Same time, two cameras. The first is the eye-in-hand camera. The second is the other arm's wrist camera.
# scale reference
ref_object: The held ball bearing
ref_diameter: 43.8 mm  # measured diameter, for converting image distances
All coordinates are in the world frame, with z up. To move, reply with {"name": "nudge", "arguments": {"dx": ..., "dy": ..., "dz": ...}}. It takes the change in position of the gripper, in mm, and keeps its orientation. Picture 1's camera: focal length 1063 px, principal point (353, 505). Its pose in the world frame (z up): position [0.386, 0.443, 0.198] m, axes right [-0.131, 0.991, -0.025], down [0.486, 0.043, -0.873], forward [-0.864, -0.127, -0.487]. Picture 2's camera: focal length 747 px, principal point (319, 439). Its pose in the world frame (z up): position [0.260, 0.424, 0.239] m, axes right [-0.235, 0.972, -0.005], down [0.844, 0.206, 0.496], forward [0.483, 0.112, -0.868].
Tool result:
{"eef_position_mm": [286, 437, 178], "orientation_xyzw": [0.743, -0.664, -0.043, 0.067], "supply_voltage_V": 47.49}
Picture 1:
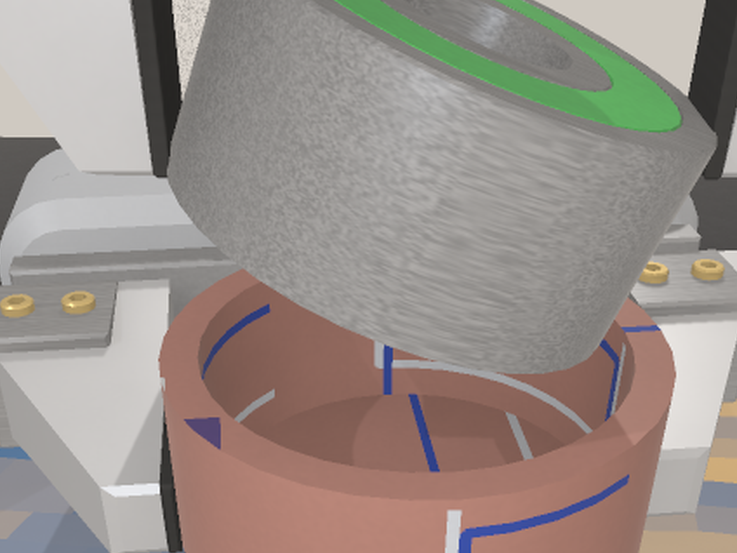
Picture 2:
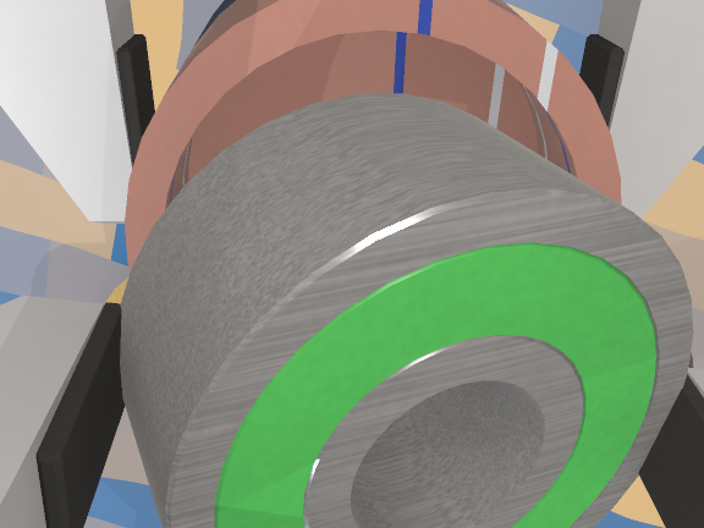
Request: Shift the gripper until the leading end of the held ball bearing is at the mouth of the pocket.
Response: {"name": "nudge", "arguments": {"dx": -4, "dy": 2, "dz": -12}}
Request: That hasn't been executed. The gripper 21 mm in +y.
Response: {"name": "nudge", "arguments": {"dx": 0, "dy": 21, "dz": 0}}
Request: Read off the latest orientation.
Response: [0.743, -0.664, -0.043, 0.067]
